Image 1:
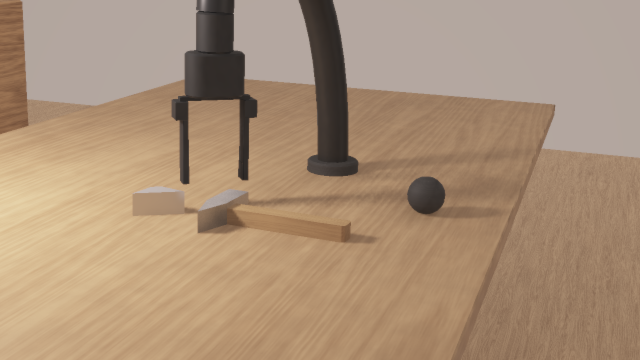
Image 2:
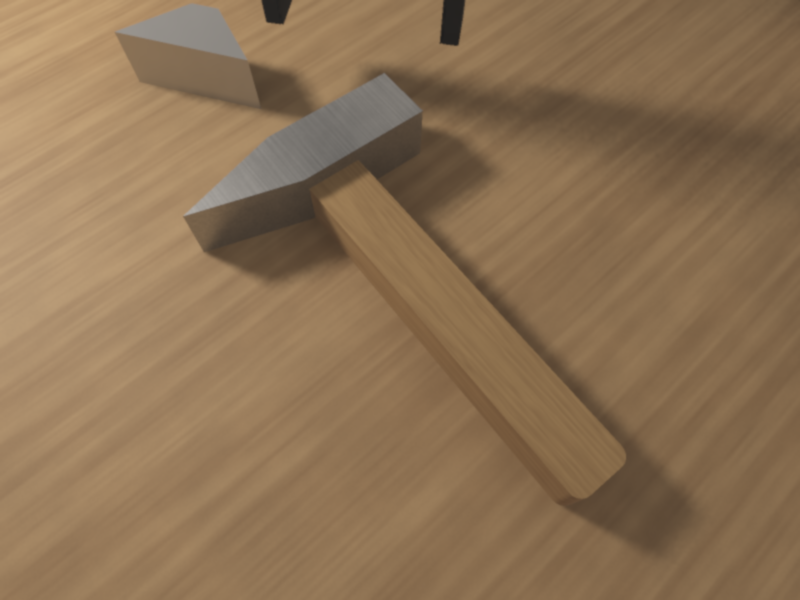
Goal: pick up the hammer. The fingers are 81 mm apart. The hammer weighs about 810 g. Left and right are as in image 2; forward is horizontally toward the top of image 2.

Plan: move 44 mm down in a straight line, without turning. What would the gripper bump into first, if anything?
The table
